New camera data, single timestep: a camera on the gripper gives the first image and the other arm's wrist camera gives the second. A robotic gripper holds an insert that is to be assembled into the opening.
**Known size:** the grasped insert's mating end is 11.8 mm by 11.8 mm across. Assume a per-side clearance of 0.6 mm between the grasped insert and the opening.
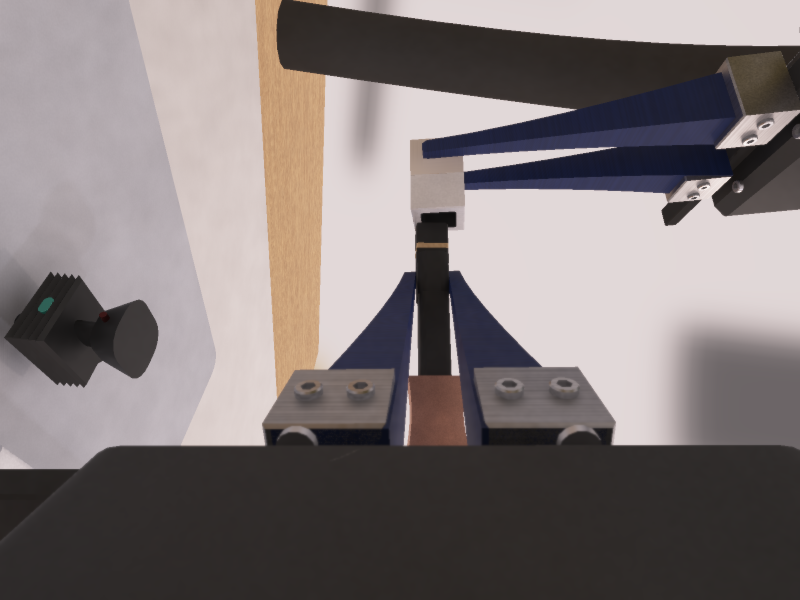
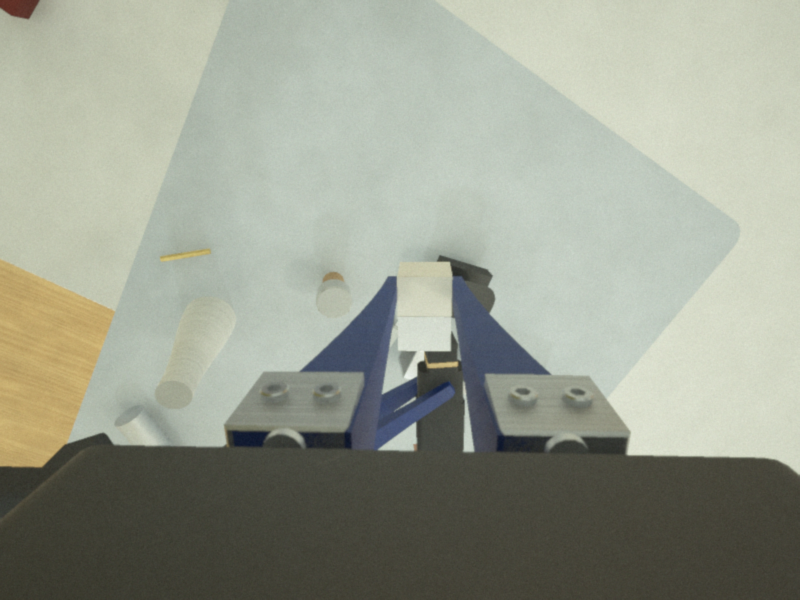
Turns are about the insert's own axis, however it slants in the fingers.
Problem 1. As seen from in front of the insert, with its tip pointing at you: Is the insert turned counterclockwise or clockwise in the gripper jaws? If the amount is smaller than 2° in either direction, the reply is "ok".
counterclockwise
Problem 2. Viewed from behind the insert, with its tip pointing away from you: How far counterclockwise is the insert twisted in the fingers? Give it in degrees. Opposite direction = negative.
-5
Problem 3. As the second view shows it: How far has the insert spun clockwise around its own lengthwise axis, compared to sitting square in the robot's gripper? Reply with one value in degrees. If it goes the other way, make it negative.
-5
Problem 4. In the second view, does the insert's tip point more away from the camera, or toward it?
toward
